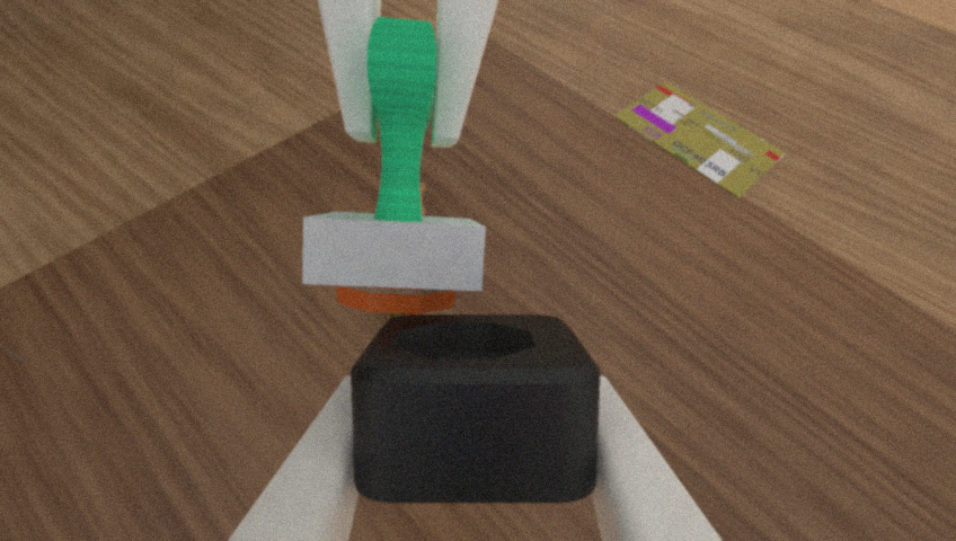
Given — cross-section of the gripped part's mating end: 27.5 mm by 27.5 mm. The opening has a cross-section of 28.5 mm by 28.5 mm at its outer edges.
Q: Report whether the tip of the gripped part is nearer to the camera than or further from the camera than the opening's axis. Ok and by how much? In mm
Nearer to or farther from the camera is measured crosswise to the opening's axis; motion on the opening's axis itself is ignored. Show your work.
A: Tip at (397, 301), opening at (463, 338)
Gap along the axis ≈ 3.4 mm
Pushed straight in, it lands at (397, 315)
Its miss has a component of 24.3 px further from the camera
Scale that way ≈ 1.04 px/mm
Offset = 24.3 / 1.04 = 23.4 mm
So: Further, 23.4 mm
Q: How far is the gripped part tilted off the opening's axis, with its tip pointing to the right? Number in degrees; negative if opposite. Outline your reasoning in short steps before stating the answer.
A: Tip at (397, 301)
50 mm back along its center line: (405, 90)
If it were straight, that would be at (393, 89)
The difference has a component of 12.0 px to the right
At about 4.35 px/mm, that's 12.0 / 4.35 = 2.8 mm
Its tail end leans asin(2.8 / 50) = 3° that way, so its tip points to the left
So: -3
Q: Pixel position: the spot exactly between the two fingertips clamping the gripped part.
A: (403, 142)
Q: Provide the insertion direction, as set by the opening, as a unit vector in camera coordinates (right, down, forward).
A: [0.00, 0.99, 0.15]
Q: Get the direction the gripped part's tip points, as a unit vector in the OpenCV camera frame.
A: [-0.06, 0.99, 0.15]
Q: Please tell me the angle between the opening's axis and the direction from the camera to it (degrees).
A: 75°
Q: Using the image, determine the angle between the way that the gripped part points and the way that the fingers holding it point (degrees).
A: 0°
